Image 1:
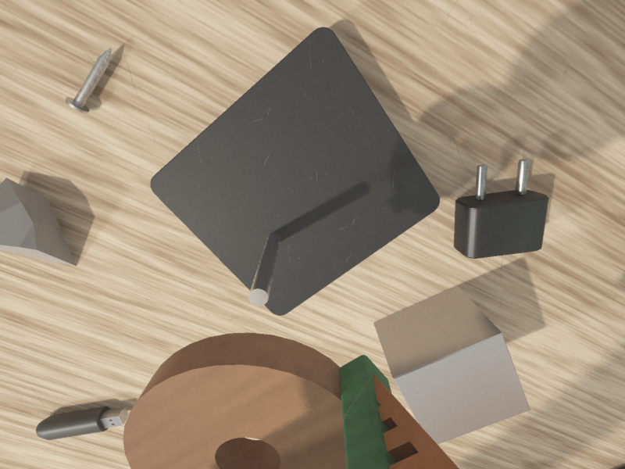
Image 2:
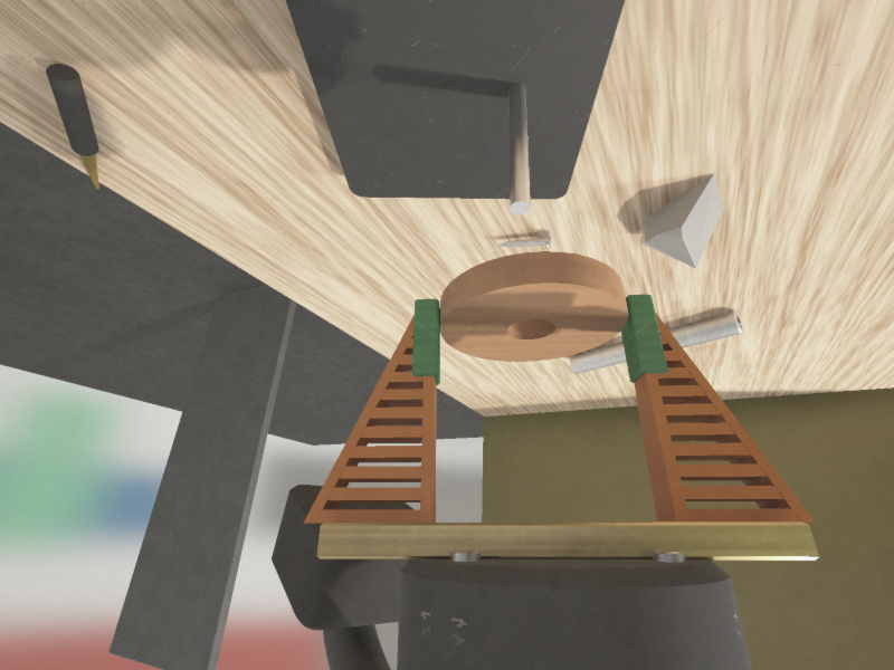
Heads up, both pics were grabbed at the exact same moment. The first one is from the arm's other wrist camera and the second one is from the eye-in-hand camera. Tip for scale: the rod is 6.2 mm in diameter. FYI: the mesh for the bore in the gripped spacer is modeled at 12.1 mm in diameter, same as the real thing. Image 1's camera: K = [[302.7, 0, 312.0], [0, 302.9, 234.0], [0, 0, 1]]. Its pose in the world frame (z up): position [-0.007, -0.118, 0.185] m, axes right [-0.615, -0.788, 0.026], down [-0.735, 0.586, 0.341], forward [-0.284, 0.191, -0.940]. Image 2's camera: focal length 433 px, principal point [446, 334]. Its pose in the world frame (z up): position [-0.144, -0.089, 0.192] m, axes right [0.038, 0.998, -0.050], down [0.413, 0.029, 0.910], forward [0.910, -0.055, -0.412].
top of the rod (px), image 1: [258, 297]
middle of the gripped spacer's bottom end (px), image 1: [256, 420]
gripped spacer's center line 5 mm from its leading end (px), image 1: [251, 444]
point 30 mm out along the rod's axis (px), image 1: [239, 370]
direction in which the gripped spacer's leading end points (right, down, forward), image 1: [0.02, -0.36, 0.93]
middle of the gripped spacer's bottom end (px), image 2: [528, 302]
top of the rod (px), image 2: [520, 208]
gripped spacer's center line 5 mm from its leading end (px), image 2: [530, 319]
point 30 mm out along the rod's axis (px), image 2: [522, 293]
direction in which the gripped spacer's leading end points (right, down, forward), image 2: [0.00, -0.91, 0.41]
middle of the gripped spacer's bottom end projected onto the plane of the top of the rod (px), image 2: [525, 190]
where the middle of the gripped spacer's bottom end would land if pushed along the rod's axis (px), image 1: [273, 314]
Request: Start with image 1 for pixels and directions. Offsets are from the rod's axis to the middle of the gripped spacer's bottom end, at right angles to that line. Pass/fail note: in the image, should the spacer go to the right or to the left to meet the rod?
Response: To the left
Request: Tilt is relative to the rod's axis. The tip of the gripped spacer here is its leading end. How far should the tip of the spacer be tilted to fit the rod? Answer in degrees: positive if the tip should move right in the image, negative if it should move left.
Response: -2°
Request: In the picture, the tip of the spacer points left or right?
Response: right
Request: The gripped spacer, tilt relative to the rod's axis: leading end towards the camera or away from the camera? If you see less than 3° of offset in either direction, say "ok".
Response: ok
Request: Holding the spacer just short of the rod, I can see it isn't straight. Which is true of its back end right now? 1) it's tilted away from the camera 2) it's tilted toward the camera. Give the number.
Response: 1
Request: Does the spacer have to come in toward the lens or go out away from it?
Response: in
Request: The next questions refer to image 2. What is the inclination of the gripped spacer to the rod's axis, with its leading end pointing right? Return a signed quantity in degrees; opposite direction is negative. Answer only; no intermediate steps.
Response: -3
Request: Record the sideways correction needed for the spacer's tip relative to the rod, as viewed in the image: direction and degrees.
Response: Right, 3°
